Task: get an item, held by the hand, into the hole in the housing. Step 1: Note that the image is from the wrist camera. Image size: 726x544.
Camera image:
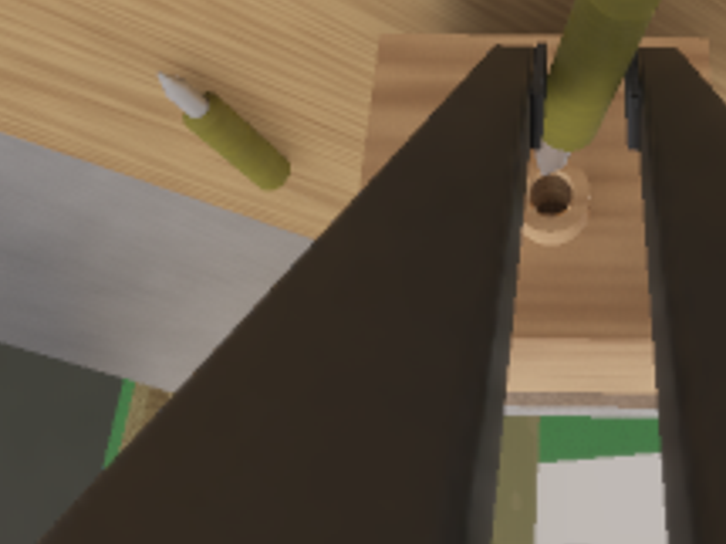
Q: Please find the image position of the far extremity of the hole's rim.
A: [549, 172]
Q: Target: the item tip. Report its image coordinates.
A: [543, 173]
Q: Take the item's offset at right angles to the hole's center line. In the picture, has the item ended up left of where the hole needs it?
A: Yes
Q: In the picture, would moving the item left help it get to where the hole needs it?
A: No
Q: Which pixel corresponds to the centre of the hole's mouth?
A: [551, 193]
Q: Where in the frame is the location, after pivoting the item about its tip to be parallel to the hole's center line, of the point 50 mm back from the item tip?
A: [535, 31]
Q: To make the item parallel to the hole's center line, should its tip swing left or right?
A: Right
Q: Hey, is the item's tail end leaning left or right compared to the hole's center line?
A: Right
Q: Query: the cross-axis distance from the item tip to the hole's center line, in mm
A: 1.2 mm
